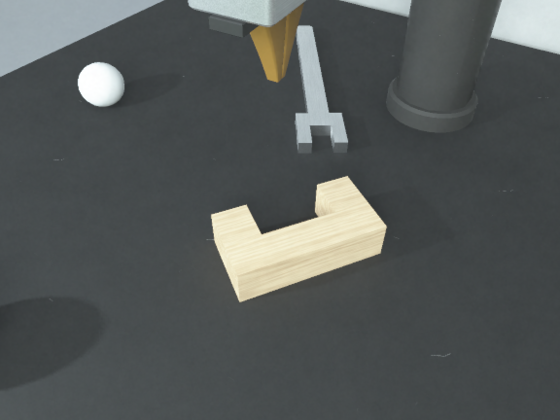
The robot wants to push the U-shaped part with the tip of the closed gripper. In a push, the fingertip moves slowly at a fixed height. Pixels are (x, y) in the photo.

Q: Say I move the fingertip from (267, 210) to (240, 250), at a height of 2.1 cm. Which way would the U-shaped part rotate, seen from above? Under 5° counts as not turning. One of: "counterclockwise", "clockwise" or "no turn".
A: counterclockwise
